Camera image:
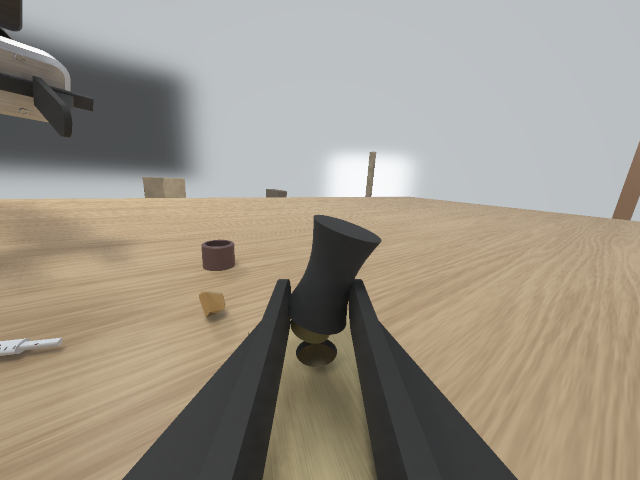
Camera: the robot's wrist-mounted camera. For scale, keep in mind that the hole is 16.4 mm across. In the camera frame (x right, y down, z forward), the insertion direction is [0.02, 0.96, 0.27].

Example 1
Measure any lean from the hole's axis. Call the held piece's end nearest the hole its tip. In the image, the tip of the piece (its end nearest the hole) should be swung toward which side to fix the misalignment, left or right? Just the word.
right
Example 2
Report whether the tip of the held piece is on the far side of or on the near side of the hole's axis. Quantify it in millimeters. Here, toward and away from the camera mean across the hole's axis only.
0.3 mm to the far side
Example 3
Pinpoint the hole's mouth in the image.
(316, 351)
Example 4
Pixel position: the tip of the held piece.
(309, 329)
